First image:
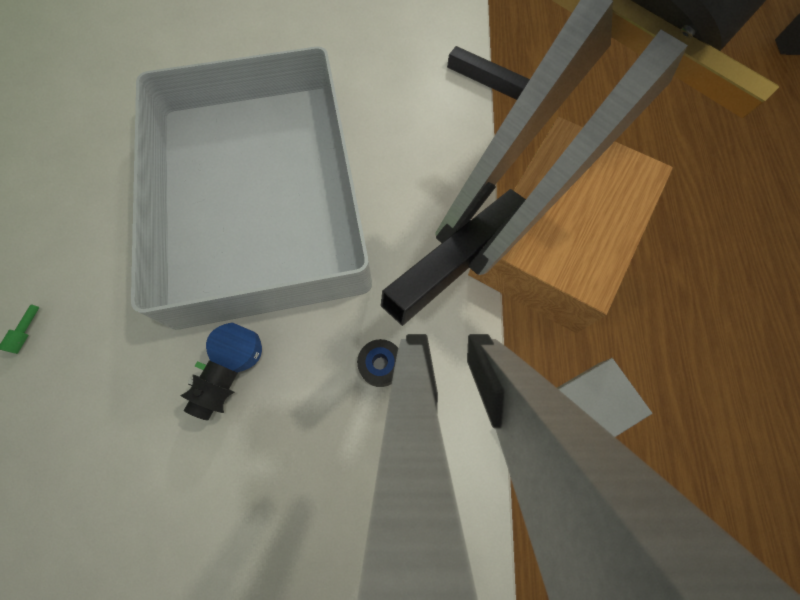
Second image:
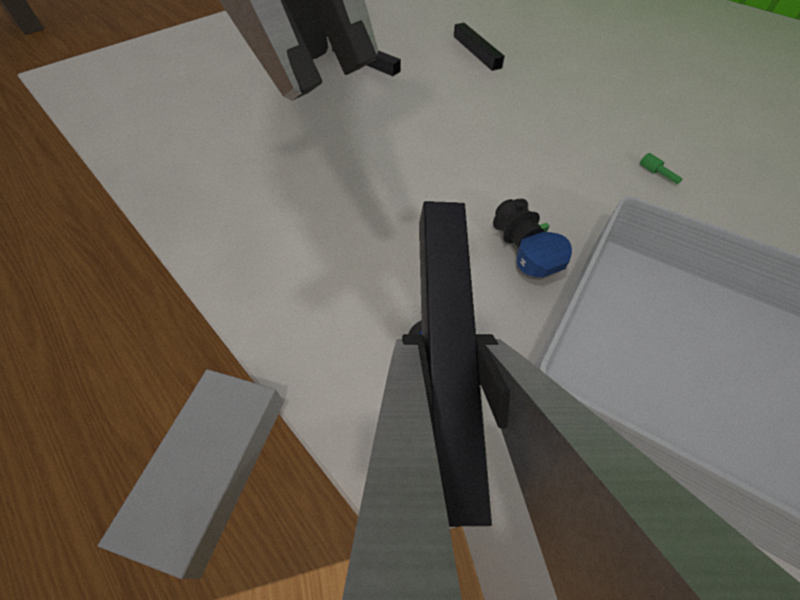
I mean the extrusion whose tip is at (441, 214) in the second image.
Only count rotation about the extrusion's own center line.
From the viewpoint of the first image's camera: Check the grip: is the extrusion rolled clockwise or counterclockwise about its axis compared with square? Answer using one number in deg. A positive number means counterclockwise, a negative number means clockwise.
4

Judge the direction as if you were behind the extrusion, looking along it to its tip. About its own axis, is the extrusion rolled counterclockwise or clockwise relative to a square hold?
clockwise
